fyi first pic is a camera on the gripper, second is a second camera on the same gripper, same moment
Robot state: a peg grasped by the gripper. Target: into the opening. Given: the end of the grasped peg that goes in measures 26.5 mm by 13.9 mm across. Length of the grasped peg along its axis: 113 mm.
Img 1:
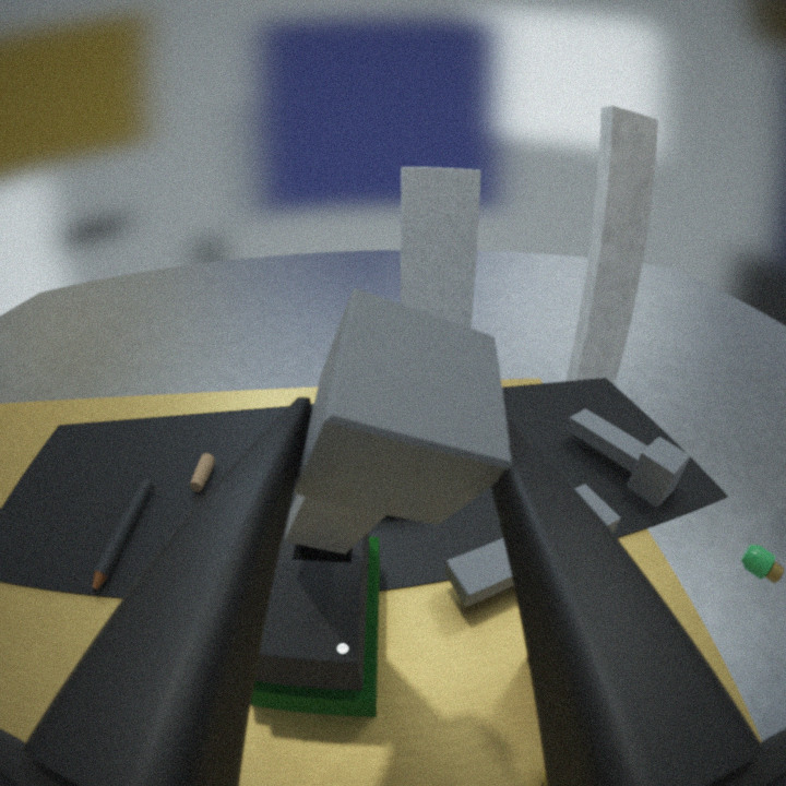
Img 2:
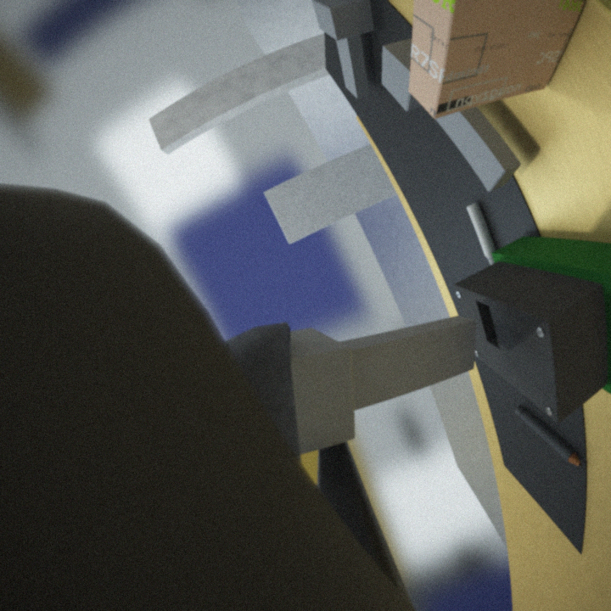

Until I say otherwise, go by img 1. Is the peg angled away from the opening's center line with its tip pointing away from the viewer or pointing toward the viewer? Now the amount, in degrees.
away, 26°

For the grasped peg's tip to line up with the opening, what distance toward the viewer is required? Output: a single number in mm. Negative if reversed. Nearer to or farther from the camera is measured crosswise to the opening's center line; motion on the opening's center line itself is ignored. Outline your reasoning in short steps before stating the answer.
Img 1: tip at (317, 533), opening at (323, 548)
Img 2: tip at (466, 341), opening at (488, 324)
Let g be the gap along the axis, d the offset away from img 1's camera, and s the offset to the right in img 1
s ≈ -1.3 mm
In img 1 it looks 7.2 mm out along the axis: 0.62 g + 0.78 d = 7.2
In img 2 it looks 14.4 mm out along the axis: 0.92 g + 0.37 d - 0.09 s = 14.4
Solving: g = 17.4 mm, d = -4.6 mm
=> -4.6

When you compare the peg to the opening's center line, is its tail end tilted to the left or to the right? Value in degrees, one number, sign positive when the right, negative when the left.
14
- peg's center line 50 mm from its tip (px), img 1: (347, 489)
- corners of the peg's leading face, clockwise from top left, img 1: (291, 513), (346, 526), (343, 552), (286, 540)
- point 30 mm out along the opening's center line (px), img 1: (315, 505)
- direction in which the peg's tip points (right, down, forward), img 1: [-0.35, 0.58, 0.74]
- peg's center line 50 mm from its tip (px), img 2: (391, 364)
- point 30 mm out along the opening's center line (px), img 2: (443, 349)
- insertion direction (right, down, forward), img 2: [0.90, -0.43, -0.10]
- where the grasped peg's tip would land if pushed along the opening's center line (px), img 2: (492, 327)
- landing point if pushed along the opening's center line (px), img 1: (321, 556)

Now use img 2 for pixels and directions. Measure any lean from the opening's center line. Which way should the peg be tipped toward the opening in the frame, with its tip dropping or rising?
rising

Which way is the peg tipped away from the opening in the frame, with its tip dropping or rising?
dropping
